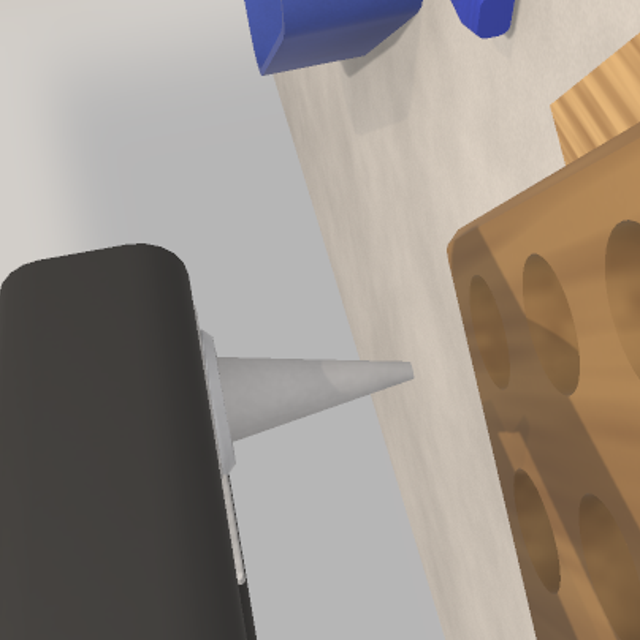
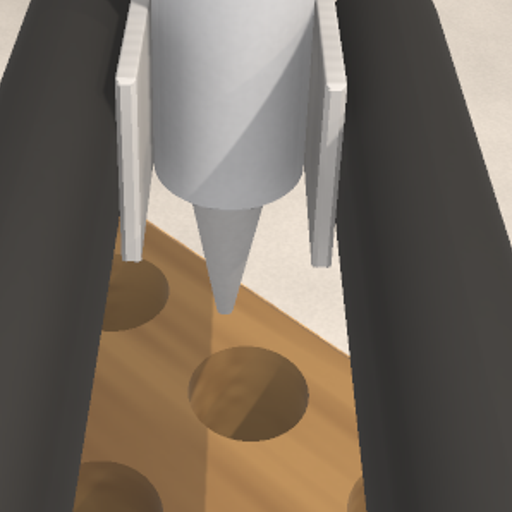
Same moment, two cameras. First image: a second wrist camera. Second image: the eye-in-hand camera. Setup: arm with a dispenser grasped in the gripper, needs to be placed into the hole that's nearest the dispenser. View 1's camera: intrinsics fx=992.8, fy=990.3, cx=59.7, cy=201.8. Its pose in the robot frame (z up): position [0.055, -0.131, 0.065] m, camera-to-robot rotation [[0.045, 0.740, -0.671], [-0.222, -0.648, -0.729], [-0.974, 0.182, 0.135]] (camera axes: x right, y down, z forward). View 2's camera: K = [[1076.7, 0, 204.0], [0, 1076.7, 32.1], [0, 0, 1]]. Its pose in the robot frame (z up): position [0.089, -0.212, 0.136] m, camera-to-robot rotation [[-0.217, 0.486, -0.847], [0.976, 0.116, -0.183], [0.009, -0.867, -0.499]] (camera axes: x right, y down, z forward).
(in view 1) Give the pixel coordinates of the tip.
[411, 370]
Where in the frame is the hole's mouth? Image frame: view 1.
[549, 324]
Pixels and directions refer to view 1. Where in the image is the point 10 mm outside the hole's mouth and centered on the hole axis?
[450, 339]
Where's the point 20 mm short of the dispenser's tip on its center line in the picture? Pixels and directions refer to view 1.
[226, 399]
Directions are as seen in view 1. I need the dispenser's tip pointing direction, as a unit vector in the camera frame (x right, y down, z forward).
[0.97, -0.18, -0.14]
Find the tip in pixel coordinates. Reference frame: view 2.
[224, 308]
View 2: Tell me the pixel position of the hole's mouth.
[248, 391]
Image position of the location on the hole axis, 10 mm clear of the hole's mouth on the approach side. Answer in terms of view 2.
[250, 332]
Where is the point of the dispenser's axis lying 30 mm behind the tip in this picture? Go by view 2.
[230, 92]
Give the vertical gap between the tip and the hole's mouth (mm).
14.3 mm
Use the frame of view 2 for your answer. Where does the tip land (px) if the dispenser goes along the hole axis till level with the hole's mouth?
[222, 394]
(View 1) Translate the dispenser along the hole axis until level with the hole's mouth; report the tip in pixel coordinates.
[549, 348]
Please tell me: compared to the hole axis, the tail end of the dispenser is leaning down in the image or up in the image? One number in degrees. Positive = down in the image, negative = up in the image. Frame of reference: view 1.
0.0
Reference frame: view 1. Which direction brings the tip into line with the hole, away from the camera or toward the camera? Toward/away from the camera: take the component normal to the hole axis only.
Toward
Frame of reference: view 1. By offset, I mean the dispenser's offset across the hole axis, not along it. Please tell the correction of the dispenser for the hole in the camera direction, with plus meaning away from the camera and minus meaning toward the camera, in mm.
-2.0 mm
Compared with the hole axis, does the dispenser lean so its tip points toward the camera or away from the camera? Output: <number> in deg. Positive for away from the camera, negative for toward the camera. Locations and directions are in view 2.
0.0
